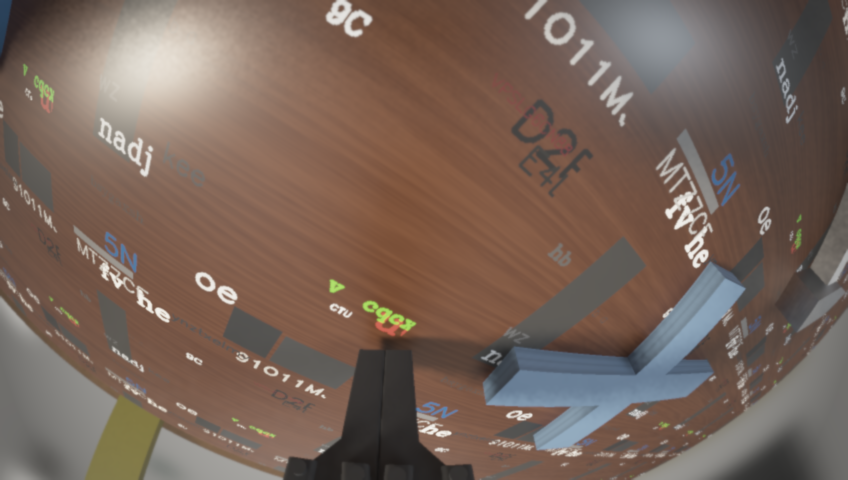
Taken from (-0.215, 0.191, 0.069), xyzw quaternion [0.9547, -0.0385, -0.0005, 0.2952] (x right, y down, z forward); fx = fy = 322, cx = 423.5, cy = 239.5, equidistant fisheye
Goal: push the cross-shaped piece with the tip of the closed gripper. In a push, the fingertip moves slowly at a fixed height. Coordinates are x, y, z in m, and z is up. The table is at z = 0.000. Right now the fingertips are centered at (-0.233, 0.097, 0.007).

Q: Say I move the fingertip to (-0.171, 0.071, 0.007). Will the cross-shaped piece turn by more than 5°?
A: No.
